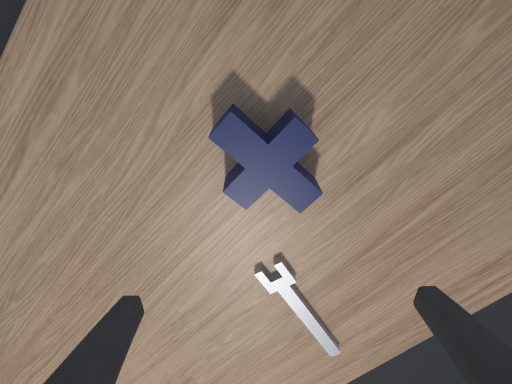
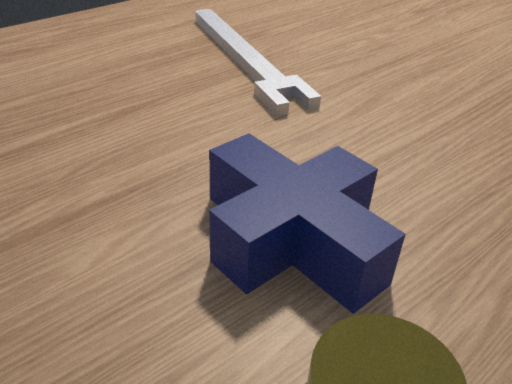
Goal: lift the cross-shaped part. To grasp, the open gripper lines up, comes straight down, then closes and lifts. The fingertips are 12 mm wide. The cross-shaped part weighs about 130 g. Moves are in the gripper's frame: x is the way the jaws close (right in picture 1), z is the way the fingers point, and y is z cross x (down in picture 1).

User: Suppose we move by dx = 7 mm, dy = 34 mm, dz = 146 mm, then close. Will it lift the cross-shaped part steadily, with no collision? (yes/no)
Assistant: no
